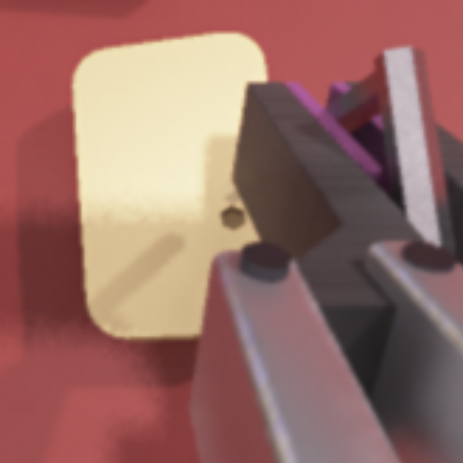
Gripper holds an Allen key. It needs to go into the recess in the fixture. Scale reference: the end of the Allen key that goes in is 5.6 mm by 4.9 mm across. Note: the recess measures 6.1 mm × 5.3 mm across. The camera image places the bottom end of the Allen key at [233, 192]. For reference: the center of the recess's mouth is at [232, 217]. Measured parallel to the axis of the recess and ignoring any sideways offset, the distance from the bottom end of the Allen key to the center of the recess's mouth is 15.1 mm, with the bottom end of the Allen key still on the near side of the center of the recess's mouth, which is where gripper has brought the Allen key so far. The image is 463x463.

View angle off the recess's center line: 11 degrees
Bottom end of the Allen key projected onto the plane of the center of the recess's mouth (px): [232, 206]

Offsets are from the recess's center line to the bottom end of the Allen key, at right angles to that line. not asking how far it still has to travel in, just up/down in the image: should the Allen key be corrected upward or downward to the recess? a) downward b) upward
a

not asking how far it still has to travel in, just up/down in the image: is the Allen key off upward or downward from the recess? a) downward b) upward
b

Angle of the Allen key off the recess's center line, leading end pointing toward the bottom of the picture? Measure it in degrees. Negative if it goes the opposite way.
-1
